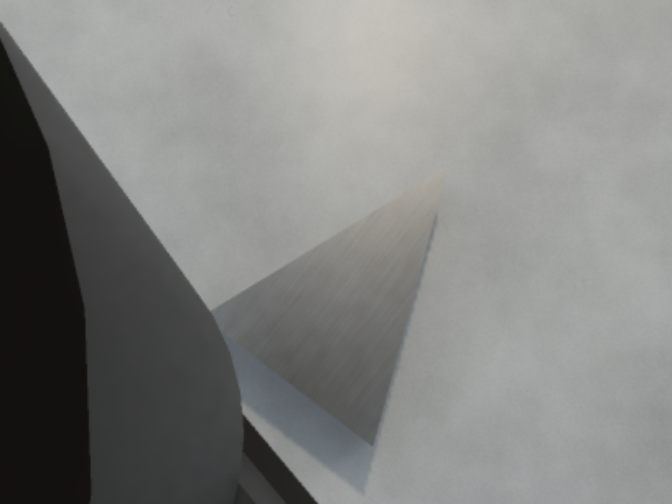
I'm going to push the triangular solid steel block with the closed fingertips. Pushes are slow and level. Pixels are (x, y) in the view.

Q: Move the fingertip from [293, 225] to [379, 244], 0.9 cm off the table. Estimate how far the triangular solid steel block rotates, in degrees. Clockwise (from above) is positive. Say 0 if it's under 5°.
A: 26

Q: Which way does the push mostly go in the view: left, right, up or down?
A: right
